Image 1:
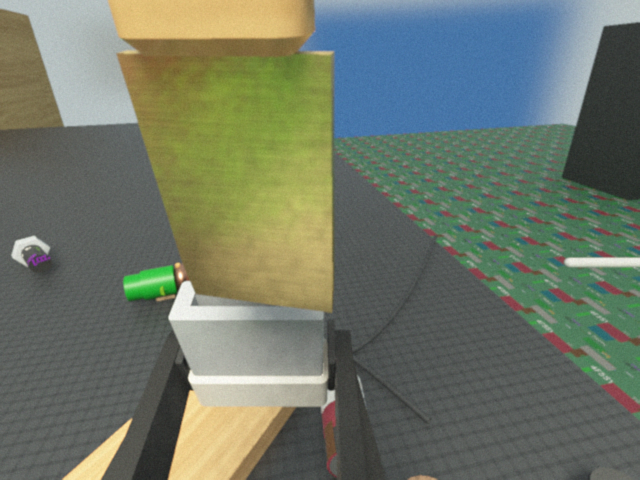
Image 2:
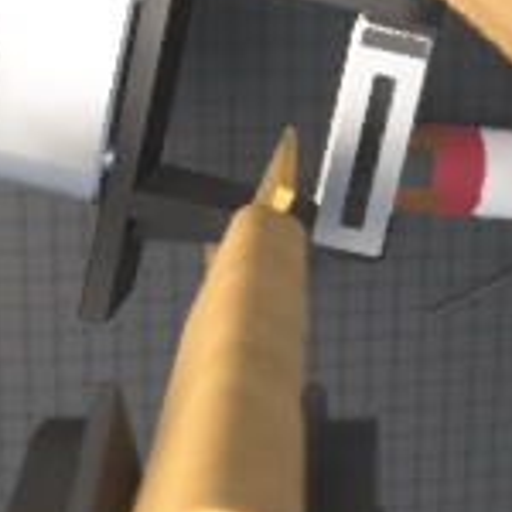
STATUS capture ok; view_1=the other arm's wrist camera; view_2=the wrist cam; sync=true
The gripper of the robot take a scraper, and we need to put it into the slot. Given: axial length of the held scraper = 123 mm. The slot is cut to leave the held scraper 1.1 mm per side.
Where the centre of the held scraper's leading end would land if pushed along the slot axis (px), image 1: (270, 357)
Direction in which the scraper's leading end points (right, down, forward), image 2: [-0.08, -0.16, 0.98]
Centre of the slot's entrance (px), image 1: (249, 299)
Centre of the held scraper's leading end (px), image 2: (258, 197)
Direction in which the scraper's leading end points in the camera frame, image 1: [0.02, 0.82, 0.58]
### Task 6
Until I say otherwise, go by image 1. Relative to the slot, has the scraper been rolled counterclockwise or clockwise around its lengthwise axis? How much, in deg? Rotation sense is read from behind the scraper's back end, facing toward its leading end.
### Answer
Clockwise, 12°
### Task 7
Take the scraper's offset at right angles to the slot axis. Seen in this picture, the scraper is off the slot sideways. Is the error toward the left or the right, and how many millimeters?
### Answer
Toward the right, 3 mm
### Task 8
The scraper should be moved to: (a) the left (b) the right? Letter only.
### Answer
a
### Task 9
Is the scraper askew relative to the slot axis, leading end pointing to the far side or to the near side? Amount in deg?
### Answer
Near side, 5°
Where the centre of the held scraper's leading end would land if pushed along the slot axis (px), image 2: (271, 169)
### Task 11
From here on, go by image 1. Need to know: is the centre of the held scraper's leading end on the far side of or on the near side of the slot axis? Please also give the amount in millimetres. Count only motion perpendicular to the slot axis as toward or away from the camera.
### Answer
Near side, 18 mm
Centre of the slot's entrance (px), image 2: (368, 152)
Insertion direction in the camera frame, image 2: [0.00, -0.17, 0.99]
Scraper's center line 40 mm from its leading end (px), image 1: (223, 64)
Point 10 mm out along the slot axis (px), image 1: (244, 271)
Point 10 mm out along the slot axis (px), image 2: (366, 166)
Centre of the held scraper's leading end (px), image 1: (262, 301)
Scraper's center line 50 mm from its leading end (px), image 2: (241, 303)
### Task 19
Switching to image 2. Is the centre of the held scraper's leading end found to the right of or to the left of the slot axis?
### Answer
Left
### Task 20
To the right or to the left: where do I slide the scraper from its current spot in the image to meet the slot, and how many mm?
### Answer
To the right, 18 mm
